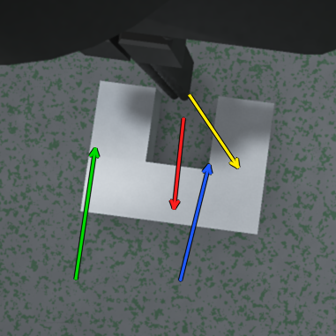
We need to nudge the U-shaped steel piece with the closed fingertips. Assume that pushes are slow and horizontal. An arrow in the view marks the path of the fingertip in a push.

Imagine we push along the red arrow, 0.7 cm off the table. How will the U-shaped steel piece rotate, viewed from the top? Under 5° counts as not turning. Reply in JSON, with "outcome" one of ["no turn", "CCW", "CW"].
{"outcome": "no turn"}
